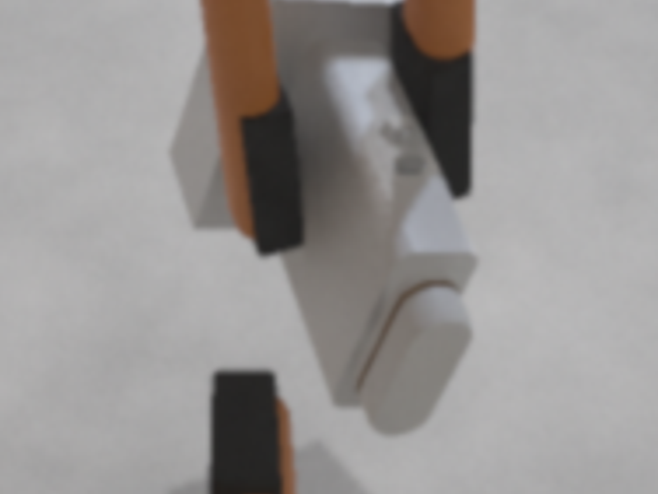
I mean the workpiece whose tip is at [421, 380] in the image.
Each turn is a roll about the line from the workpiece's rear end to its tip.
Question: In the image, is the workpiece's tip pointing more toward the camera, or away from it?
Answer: toward
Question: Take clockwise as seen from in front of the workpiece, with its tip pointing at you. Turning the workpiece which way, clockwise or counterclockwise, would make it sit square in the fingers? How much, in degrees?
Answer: counterclockwise, 21°
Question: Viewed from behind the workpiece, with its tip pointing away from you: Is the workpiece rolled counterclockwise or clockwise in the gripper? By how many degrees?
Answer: counterclockwise, 21°
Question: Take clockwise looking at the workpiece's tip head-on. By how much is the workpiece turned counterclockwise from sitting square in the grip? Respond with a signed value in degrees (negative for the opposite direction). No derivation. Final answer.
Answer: -21
